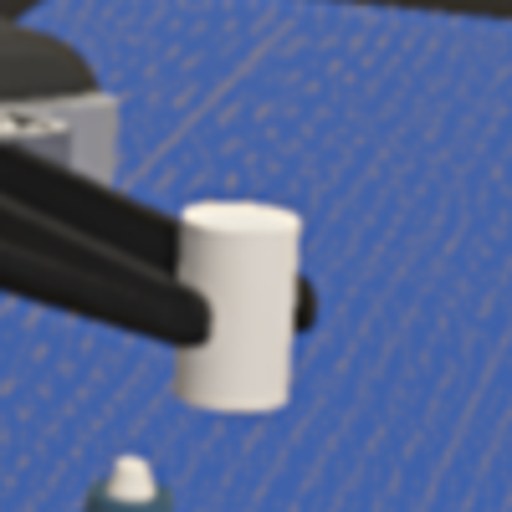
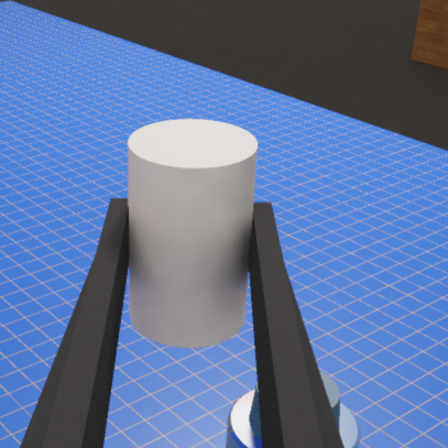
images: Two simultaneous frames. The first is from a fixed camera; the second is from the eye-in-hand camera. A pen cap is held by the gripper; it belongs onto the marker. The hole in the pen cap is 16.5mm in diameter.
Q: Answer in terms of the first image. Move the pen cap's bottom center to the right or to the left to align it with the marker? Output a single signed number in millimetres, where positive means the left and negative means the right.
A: 15.2
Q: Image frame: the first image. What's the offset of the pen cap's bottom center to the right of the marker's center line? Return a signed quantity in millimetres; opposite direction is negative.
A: 15.2
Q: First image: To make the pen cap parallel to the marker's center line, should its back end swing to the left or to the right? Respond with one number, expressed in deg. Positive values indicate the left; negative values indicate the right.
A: -0.6
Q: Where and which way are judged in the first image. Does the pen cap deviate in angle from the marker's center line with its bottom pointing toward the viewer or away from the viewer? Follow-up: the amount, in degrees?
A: toward, 1.5°
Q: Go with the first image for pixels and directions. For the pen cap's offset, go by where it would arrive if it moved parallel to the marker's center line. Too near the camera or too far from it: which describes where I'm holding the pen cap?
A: Too far from it.
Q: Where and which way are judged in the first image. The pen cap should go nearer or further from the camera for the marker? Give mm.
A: Nearer, 12.1 mm.
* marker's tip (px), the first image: [132, 463]
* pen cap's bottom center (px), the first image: [229, 395]
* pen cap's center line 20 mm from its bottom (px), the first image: [237, 279]
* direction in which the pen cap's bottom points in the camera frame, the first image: [-0.05, 0.97, 0.24]
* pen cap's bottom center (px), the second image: [187, 315]
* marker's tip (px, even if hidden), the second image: [300, 365]
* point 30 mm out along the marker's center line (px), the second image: [320, 202]
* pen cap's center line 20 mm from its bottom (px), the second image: [190, 206]
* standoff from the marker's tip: 9.0 mm
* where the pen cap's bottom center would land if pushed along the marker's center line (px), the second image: [185, 360]
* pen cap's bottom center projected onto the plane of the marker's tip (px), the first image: [225, 447]
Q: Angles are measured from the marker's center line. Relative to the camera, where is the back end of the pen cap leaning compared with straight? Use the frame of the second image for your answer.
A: Toward the camera
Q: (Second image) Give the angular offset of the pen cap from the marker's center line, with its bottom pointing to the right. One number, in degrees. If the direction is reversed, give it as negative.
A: 0.3
